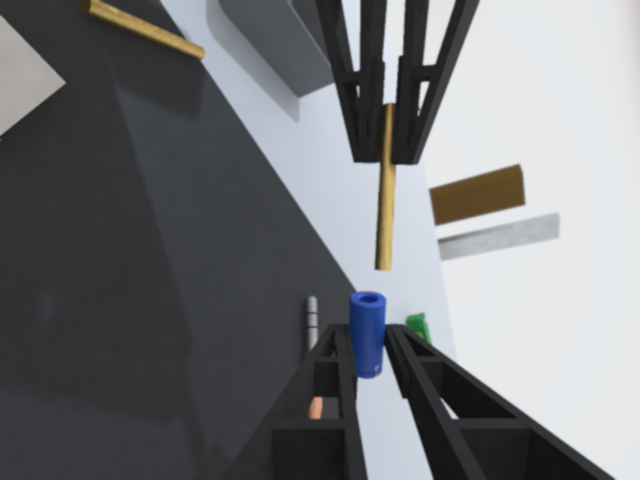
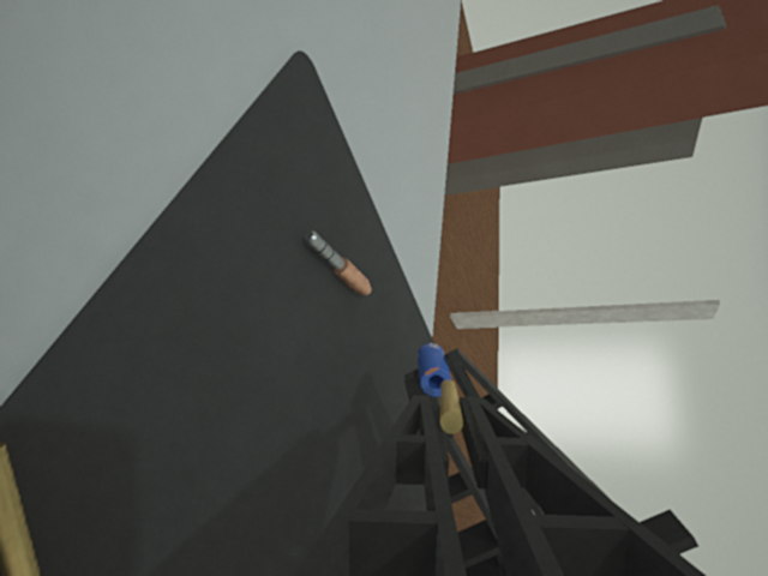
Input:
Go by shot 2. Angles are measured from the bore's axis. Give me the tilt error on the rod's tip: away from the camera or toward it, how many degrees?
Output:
Away from the camera, 18.1°
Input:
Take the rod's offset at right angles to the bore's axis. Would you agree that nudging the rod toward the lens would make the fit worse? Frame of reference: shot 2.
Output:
Yes
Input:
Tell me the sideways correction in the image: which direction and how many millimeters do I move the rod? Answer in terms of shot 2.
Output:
Left, 4.2 mm
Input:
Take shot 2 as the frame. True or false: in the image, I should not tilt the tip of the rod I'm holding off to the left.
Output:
False
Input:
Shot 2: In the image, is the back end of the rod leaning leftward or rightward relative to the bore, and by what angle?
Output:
Leftward, 1.9°
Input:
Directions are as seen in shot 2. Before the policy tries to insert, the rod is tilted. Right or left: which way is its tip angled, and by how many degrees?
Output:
Right, 1.9 degrees
